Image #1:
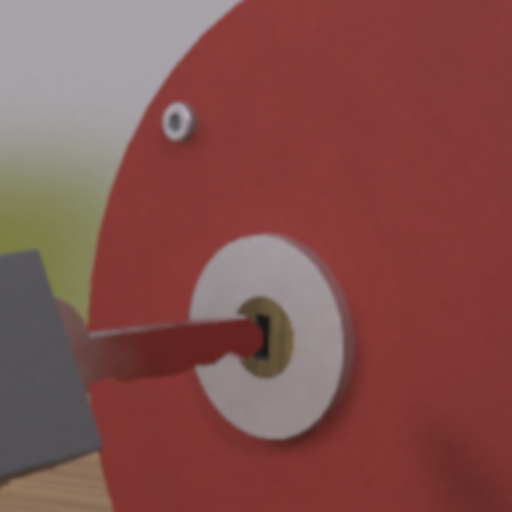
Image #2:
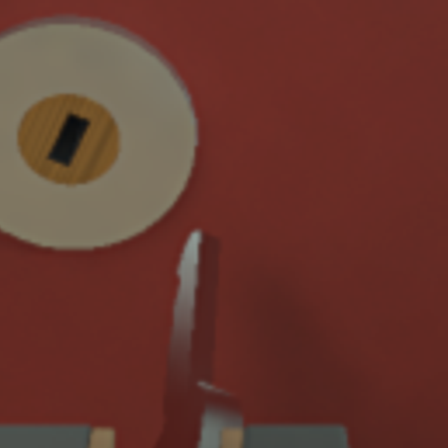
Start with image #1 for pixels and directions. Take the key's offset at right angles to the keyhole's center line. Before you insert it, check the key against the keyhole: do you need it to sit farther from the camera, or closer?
Farther
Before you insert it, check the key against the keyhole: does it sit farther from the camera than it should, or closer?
Closer
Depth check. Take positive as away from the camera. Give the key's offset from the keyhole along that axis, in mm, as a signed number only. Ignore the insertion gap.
-16.7
